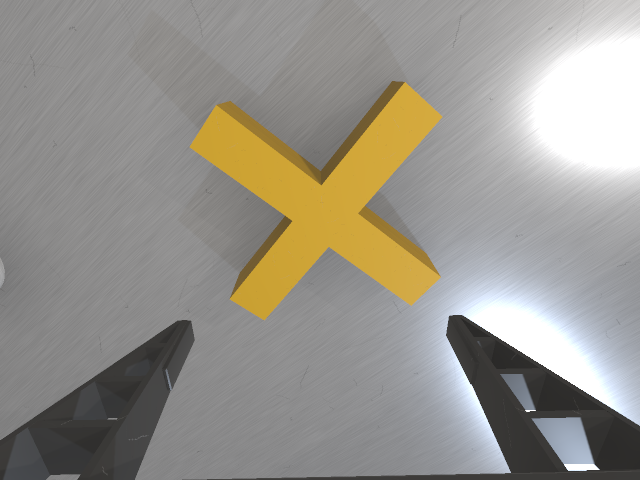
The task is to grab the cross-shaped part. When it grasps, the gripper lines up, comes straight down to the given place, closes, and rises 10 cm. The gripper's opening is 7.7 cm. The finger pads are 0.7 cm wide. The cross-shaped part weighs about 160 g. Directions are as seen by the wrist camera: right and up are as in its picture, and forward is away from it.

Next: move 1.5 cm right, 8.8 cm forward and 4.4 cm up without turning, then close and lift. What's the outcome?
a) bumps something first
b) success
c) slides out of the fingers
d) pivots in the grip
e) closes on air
b

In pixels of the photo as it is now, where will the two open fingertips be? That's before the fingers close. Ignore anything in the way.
(276, 209) and (419, 206)

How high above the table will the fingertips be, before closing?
1.2 cm

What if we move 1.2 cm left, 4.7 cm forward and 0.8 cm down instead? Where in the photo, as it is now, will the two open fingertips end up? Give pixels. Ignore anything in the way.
(202, 321) and (381, 318)

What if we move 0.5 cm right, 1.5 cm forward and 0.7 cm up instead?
(221, 300) and (446, 296)

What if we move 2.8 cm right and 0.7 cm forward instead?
(288, 325) and (528, 320)

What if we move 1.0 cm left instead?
(160, 330) and (414, 325)
